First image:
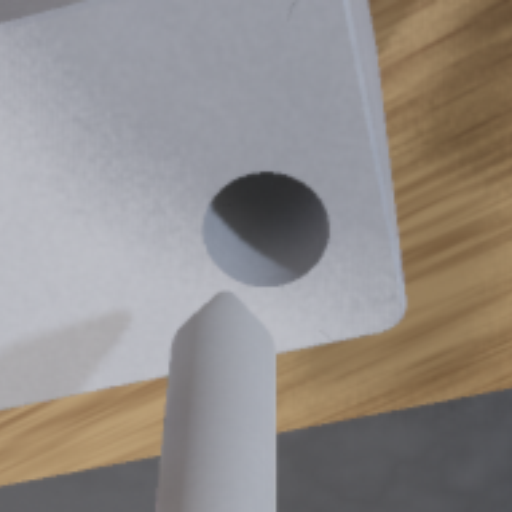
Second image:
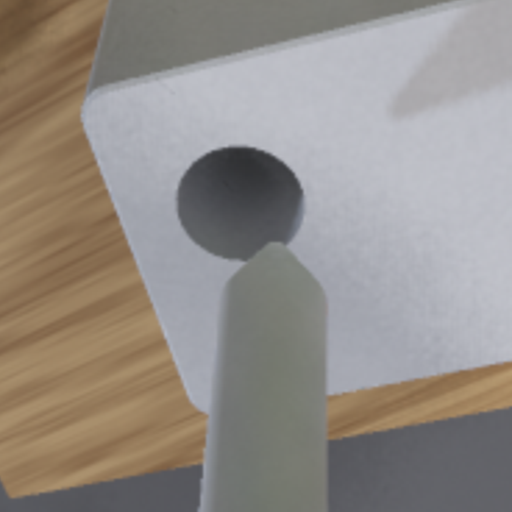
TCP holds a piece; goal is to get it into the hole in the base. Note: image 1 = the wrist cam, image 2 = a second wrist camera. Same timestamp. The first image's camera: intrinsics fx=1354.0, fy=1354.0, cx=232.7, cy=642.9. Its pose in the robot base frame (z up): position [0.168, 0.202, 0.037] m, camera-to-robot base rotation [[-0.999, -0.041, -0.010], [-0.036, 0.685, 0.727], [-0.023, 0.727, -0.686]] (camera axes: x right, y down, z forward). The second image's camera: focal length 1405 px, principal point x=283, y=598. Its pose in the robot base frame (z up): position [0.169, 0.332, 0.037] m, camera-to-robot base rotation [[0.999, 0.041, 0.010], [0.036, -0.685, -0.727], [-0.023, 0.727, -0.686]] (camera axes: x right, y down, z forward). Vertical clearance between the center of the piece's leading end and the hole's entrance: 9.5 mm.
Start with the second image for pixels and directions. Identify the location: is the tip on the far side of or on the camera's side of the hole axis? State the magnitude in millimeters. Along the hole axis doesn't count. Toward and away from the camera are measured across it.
1.5 mm to the camera's side
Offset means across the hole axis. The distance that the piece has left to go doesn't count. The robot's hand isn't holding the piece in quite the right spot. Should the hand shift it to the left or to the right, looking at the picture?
It should shift it to the left.
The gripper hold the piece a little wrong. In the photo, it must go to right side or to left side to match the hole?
Left side
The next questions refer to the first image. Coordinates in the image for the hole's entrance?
x=266, y=231
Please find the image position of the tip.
x=225, y=301
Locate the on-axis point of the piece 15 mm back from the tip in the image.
x=220, y=407
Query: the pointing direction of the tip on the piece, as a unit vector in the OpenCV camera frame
[0.02, -0.73, 0.69]
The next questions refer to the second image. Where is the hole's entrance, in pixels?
x=240, y=205
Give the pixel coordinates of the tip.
x=275, y=252
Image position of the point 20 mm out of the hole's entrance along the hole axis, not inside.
x=229, y=340
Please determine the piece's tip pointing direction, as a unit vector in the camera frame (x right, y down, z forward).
[0.02, -0.73, 0.69]
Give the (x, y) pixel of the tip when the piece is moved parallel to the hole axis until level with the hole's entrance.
x=278, y=192
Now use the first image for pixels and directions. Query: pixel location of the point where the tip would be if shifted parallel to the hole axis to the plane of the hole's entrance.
x=228, y=244
